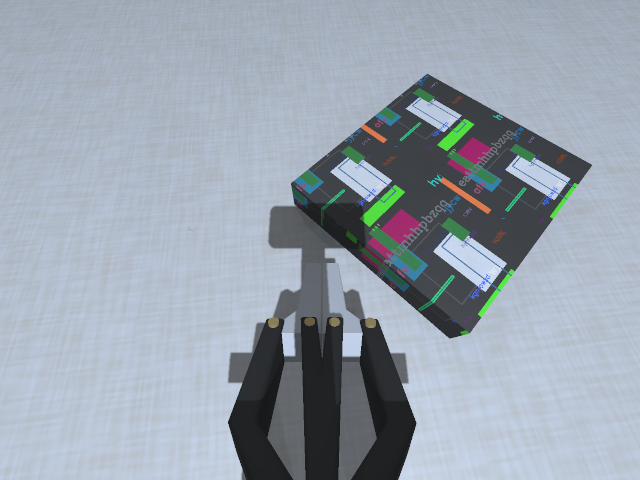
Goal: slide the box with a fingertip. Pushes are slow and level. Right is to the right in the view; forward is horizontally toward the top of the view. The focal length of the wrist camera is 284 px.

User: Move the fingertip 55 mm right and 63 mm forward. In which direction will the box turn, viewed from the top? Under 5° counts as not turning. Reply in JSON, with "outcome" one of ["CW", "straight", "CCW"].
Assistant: {"outcome": "CW"}
